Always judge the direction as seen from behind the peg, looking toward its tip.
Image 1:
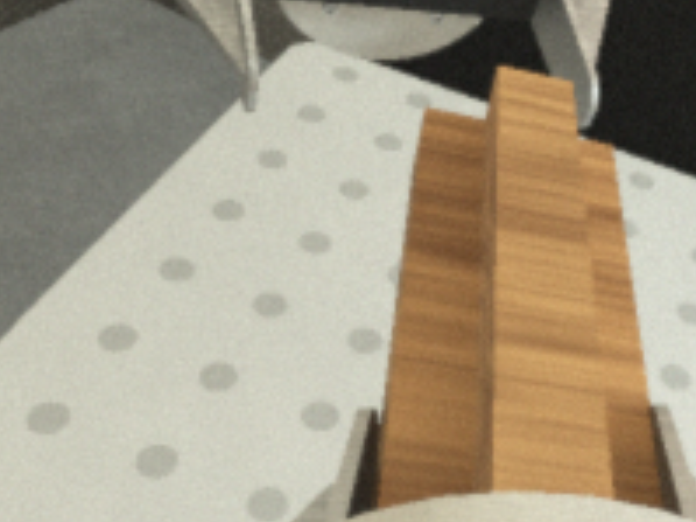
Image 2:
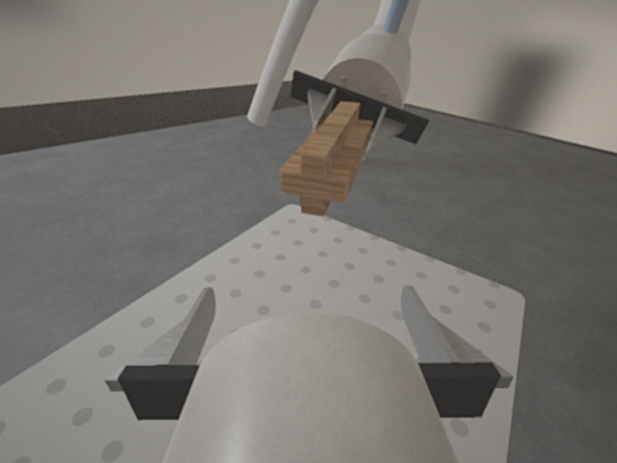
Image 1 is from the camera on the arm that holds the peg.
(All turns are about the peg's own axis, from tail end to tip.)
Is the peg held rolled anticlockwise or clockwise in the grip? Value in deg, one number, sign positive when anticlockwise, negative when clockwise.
-14
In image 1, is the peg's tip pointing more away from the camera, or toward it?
away
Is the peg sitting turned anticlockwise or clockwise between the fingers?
clockwise
